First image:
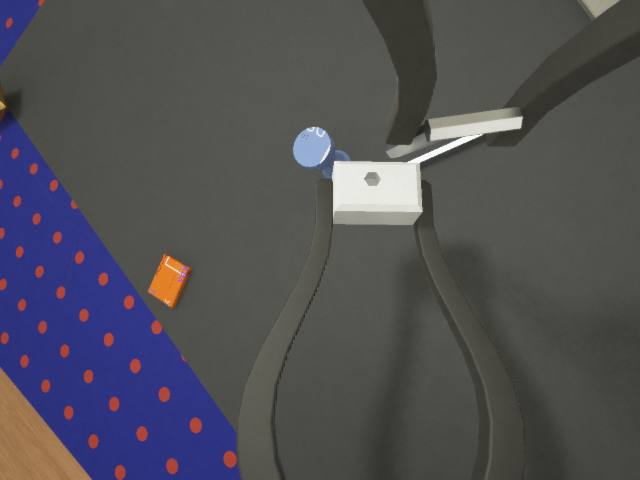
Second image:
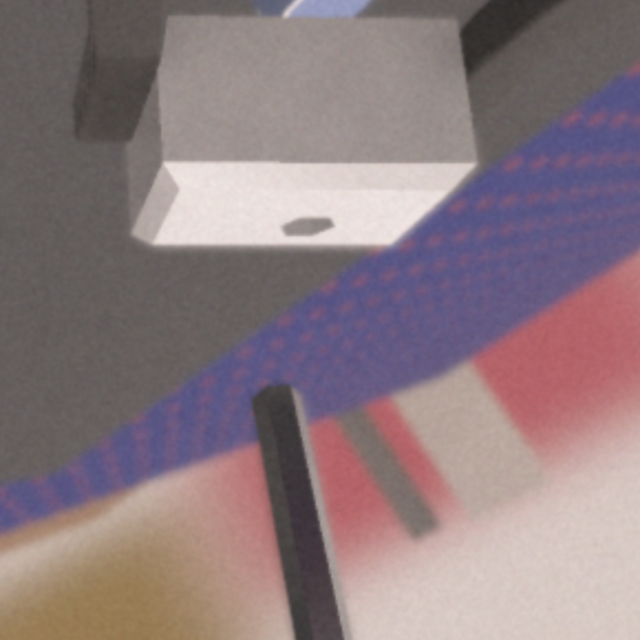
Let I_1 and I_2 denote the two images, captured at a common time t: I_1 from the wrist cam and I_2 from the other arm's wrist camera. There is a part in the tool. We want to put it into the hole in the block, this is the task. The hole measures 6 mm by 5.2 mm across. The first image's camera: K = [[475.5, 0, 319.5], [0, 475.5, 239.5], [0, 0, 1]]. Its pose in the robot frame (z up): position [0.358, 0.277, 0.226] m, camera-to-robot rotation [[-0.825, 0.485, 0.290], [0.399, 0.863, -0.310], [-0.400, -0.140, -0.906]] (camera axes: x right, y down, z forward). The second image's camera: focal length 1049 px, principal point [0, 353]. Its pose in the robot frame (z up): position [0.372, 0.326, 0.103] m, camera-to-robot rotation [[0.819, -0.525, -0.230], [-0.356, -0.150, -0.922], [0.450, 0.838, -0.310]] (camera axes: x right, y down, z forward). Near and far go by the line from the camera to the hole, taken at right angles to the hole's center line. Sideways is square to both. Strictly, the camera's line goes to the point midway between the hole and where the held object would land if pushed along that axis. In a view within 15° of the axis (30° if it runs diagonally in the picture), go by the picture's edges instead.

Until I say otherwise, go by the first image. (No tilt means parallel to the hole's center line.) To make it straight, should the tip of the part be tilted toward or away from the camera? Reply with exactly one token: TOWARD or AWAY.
TOWARD
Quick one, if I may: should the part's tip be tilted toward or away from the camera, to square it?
Toward
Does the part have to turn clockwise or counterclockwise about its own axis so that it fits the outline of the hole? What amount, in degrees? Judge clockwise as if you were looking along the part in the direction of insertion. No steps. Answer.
9 degrees clockwise
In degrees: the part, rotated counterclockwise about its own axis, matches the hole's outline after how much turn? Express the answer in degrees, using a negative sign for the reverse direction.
-9
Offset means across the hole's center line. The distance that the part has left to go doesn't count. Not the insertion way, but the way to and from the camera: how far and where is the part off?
3.8 mm too far from the camera
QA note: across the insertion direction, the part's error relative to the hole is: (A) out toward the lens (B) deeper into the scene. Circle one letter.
B
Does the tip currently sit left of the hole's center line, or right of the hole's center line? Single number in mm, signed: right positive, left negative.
3.0
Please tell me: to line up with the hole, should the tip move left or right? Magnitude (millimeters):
3.0 mm left
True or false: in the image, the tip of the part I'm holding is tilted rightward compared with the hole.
False
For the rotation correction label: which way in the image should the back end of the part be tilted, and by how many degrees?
Left, 8°
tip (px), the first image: [393, 150]
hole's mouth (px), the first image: [372, 178]
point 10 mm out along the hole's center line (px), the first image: [376, 167]
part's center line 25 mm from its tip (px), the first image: [412, 141]
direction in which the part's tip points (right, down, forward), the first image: [-0.05, -0.09, 0.99]
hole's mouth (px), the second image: [307, 226]
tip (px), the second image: [275, 394]
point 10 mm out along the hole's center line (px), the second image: [316, 317]
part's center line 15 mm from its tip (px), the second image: [301, 527]
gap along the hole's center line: 17.5 mm
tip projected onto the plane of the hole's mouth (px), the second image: [261, 235]
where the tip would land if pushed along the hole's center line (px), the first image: [384, 172]
